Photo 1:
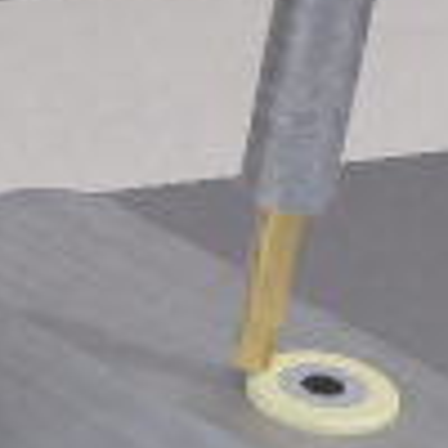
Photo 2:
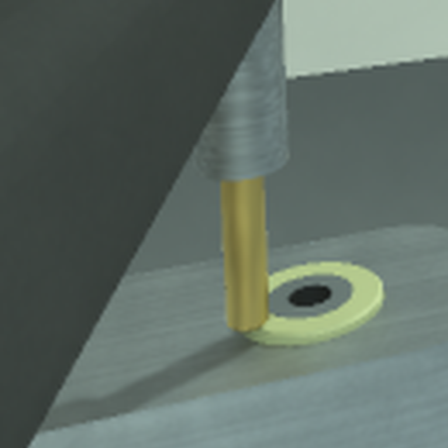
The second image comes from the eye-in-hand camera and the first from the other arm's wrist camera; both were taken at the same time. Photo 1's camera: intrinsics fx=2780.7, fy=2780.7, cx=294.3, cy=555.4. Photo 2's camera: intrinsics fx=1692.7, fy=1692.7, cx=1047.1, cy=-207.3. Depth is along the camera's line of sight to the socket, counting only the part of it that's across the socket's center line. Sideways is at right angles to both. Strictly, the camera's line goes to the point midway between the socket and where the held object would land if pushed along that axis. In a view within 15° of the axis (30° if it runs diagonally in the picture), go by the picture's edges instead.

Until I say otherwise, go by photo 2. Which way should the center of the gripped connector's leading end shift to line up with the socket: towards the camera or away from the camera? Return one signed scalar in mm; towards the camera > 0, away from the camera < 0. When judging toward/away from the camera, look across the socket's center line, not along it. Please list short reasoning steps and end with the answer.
Photo 2: tip at (248, 325), socket at (309, 296)
Photo 1: tip at (249, 367), socket at (323, 385)
Let g be the gap along the axis, d the offset away from photo 2's camera, and s the offset to the right in photo 2
s ≈ -6.0 mm
In photo 2 it looks -1.8 mm out along the axis: 0.87 g + 0.5 d + 0.01 s = -1.8
In photo 1 it looks -7.1 mm across the axis (right is positive): 0.63 d + 0.77 s = -7.1
Solving: g = 0.3 mm, d = -3.9 mm
So: -3.9
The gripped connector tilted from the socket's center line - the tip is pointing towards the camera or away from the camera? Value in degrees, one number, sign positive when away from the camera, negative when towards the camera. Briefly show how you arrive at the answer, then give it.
If it were straight, the gripped connector would be seen about 59° from end-on
It's seen about 62° from end-on
Its tail end leans 62 - 59 = 3° away from the camera, so its tip points towards the camera
So: -3
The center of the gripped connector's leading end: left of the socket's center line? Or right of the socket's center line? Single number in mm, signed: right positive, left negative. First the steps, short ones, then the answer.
Tip at (248, 325), socket at (309, 296)
Gap along the axis ≈ 0.2 mm
Pushed straight in, it lands at (248, 327)
Its miss has a component of 63.7 px left
Scale that way ≈ 10.7 px/mm
Offset = 63.7 / 10.7 = 6.0 mm
So: -6.0
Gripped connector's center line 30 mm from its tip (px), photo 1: (310, 70)
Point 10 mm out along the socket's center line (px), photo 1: (339, 290)
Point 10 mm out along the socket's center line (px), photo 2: (303, 211)
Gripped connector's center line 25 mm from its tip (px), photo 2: (238, 96)
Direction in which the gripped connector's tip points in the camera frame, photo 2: [-0.06, 0.98, 0.21]
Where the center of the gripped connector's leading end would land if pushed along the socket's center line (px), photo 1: (249, 369)
